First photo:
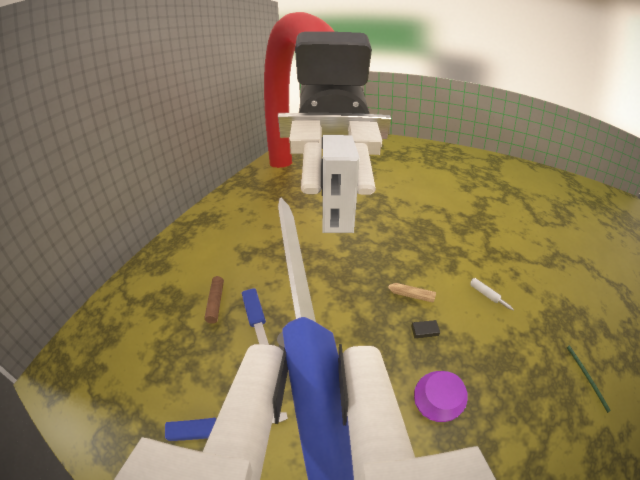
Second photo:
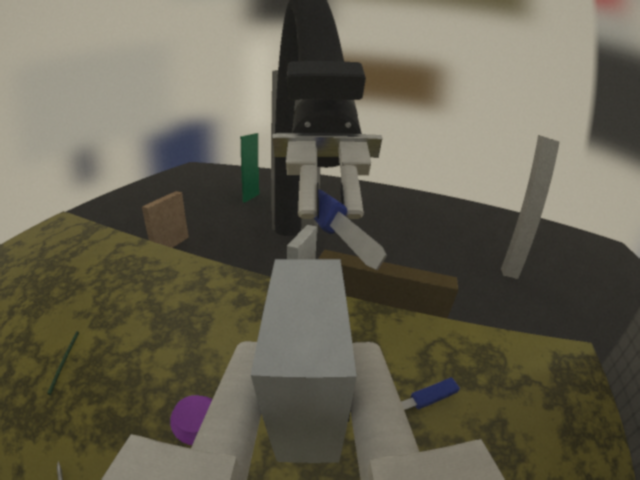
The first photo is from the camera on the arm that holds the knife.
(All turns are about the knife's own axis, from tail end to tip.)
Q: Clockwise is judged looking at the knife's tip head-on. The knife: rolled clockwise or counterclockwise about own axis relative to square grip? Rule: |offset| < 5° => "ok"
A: Clockwise
